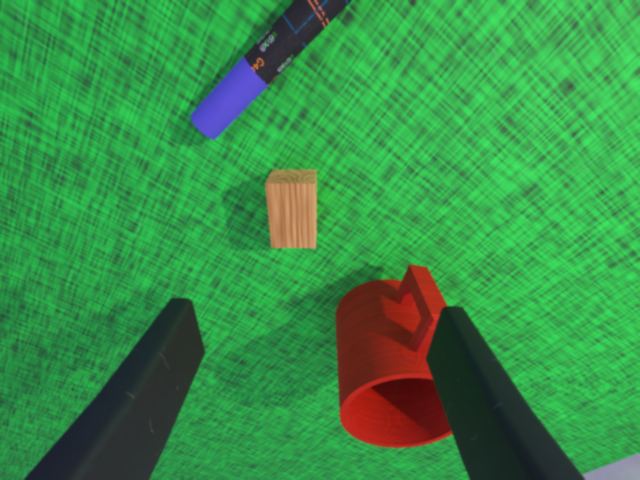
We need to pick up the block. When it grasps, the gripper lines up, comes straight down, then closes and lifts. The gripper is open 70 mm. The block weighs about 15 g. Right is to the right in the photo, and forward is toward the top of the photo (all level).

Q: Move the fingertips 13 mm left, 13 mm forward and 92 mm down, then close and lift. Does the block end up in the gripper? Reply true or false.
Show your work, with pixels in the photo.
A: Open fingertips: (232, 183) and (359, 187)
Their height above the table: 17 mm
Way in: clear.
The fingers overlap it by 8 mm from their tips.
Width at the pads: 25 mm
Once gripped, the pads press on it head-on.
Weight: about 15 g
Center of mass: (293, 208), 14 mm horizontally from the middle of where it's gripped
The pads can hold that.
Answer: true
